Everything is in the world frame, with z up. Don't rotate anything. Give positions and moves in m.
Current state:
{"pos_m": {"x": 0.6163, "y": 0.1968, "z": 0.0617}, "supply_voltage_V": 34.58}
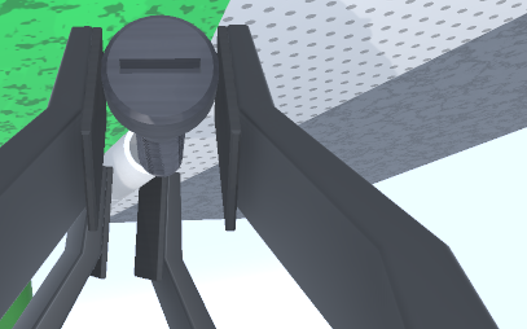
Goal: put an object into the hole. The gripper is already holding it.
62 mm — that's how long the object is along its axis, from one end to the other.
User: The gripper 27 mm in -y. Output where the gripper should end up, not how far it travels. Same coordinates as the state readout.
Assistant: {"x": 0.6163, "y": 0.1698, "z": 0.0617}

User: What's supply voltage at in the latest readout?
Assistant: 34.58 V
